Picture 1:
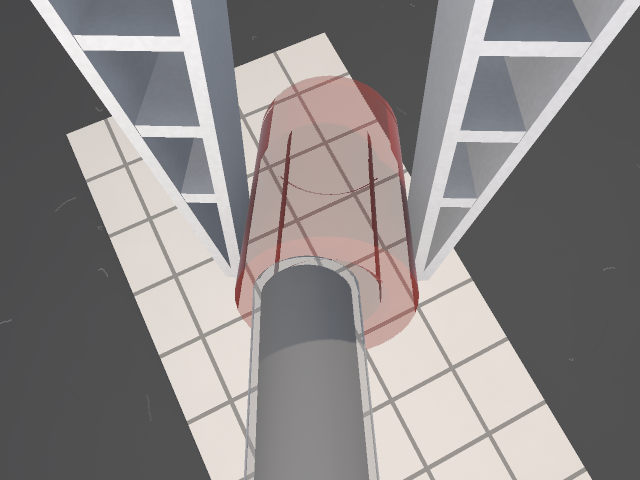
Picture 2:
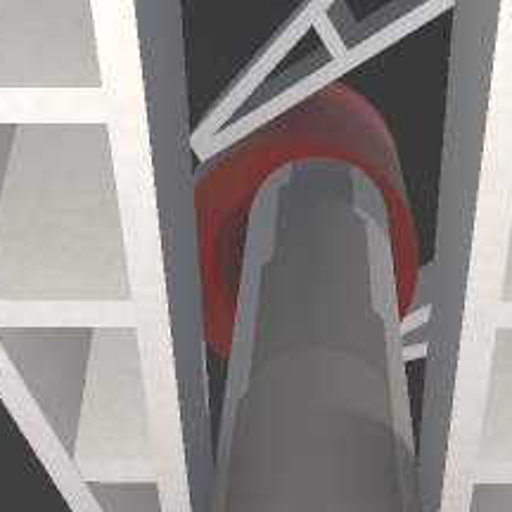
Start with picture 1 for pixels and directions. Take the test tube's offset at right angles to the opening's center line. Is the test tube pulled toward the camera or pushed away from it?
pulled
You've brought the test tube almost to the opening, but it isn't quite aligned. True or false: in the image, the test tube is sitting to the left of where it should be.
True
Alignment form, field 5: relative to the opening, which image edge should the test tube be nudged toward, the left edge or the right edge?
Right edge
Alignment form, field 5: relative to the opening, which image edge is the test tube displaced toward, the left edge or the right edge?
Left edge
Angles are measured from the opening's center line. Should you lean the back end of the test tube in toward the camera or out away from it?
toward
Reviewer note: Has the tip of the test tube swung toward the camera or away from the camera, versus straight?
The tip has swung 2.3° toward the camera.
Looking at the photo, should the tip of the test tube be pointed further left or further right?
It should be pointed further right.
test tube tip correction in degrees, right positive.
3.5
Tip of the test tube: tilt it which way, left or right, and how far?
3.5° to the right
